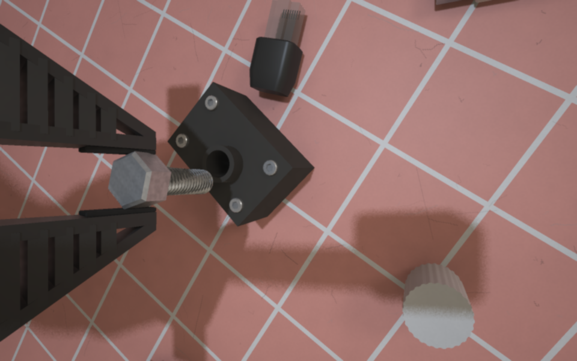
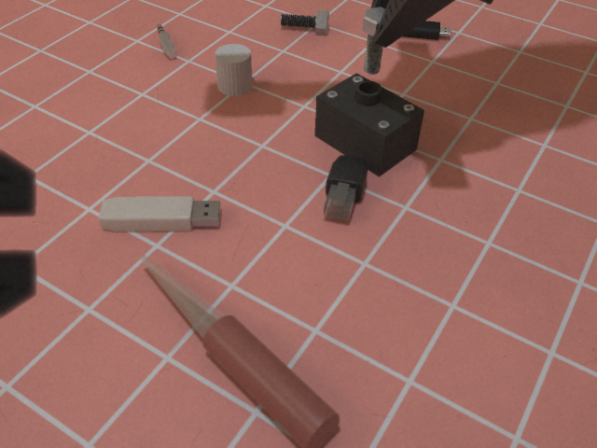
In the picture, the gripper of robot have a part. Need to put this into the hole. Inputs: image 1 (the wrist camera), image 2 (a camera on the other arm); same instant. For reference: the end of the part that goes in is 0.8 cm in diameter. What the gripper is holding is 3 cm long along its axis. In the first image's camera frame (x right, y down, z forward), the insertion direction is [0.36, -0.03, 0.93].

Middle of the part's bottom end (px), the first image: (203, 181)
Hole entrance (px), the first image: (217, 163)
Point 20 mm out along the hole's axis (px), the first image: (177, 163)
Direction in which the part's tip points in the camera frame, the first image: [0.36, 0.03, 0.93]
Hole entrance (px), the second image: (368, 87)
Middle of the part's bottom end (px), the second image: (371, 70)
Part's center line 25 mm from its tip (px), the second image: (377, 23)
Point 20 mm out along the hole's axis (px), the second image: (372, 51)
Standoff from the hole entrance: 6.2 mm
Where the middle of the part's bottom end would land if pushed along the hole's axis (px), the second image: (370, 81)
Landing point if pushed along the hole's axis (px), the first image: (214, 181)
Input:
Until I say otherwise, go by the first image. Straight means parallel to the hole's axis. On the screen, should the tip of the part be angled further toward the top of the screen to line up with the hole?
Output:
Yes
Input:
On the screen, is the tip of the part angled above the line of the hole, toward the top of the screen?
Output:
No
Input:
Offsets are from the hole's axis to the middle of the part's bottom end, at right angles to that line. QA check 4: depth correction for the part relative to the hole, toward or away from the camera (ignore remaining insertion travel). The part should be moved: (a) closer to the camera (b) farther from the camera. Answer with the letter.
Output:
a
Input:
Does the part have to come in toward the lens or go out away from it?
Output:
in
